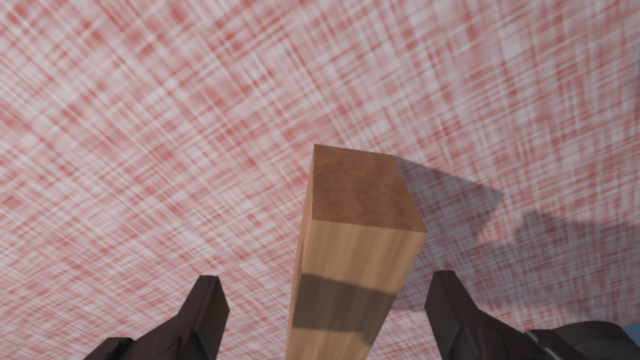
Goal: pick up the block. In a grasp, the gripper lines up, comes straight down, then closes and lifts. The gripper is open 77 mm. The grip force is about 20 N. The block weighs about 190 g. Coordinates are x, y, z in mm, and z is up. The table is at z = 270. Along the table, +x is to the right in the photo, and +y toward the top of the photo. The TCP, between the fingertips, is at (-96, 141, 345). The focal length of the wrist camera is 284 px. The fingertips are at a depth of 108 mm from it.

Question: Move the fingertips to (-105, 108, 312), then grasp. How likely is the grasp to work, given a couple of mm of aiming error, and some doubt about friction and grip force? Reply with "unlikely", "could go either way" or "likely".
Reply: unlikely
